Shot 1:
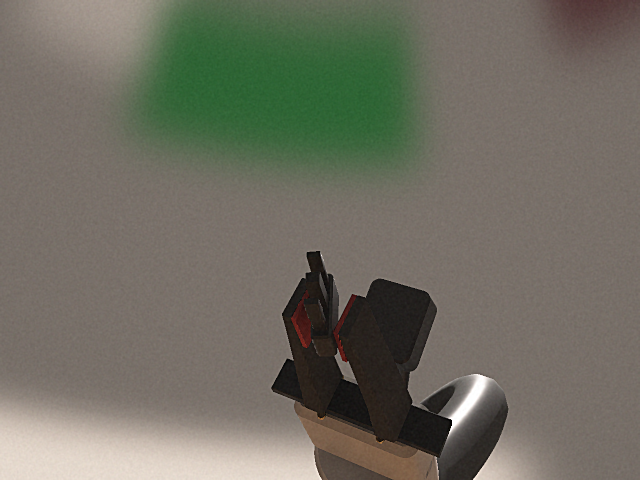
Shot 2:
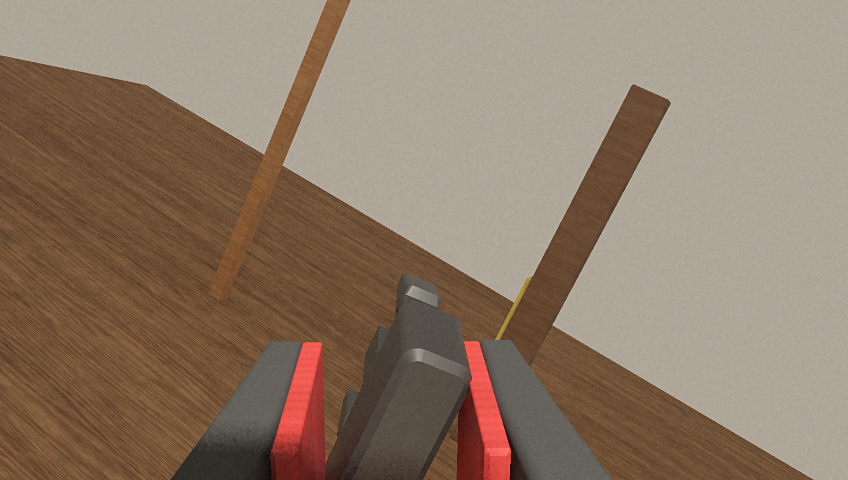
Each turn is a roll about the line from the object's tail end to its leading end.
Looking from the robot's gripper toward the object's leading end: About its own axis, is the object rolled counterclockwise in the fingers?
No
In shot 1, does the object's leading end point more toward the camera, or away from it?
Toward
